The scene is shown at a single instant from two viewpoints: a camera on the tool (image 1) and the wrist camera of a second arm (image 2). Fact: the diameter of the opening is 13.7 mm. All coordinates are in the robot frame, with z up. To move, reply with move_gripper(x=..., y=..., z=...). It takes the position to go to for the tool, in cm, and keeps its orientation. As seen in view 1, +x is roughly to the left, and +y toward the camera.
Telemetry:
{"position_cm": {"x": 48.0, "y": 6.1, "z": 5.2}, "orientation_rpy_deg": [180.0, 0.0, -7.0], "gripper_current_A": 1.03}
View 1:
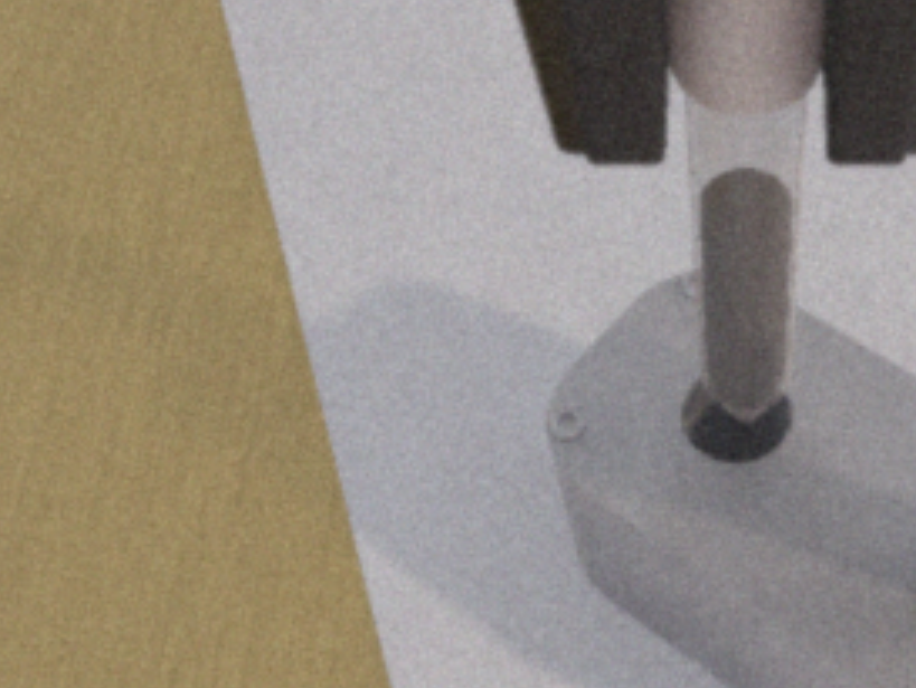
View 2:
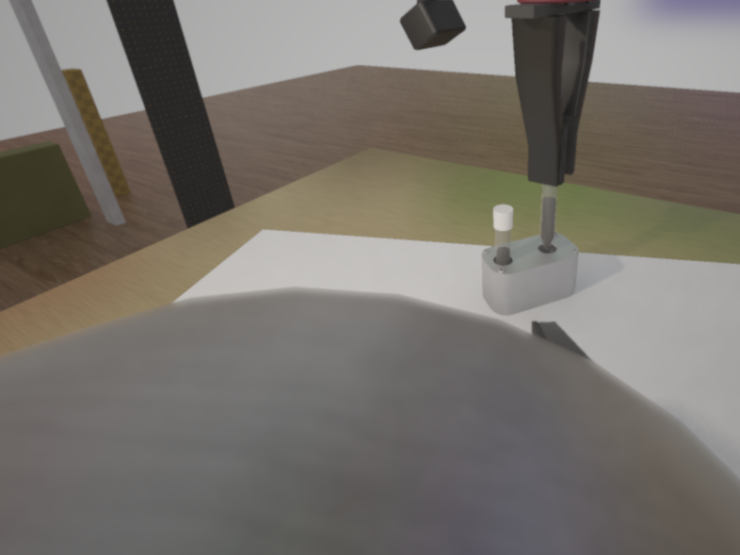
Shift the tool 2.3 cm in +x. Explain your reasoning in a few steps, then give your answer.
Now at {"x": 48.0, "y": 6.1, "z": 5.2}
Move by {"x": 2.3, "y": 0.0, "z": 0.0}
x: 48.0 + 2.3 = 50.3
y: 6.1 + 0.0 = 6.1
z: 5.2 + 0.0 = 5.2
=> move_gripper(x=50.3, y=6.1, z=5.2)
